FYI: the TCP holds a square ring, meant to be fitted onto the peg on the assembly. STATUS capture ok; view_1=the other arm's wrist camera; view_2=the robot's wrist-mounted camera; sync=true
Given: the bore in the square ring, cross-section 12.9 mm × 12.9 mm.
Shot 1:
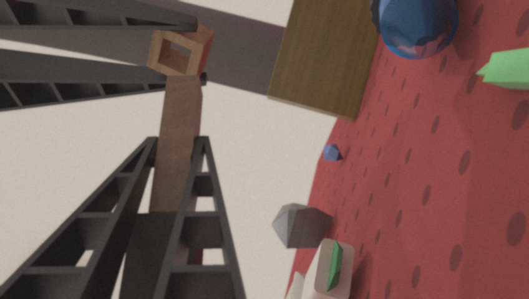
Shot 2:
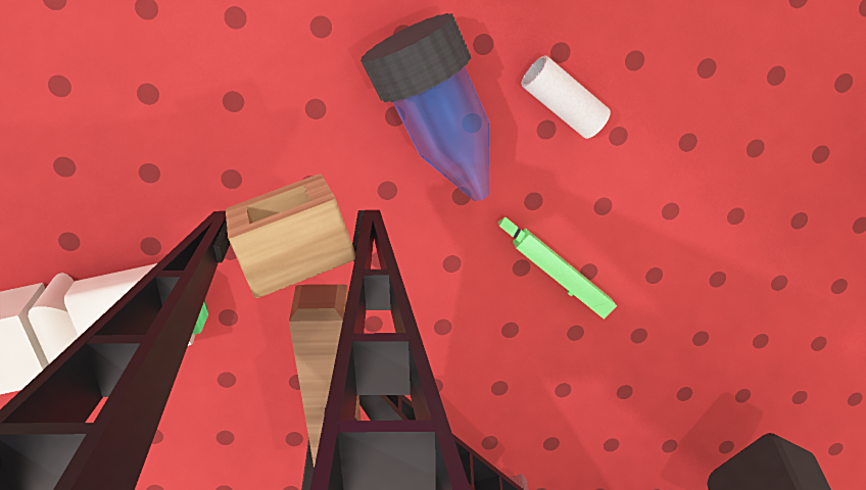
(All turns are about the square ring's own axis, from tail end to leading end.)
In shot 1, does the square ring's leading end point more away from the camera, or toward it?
Toward
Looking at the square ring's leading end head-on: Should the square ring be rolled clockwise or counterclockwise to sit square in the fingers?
Counterclockwise
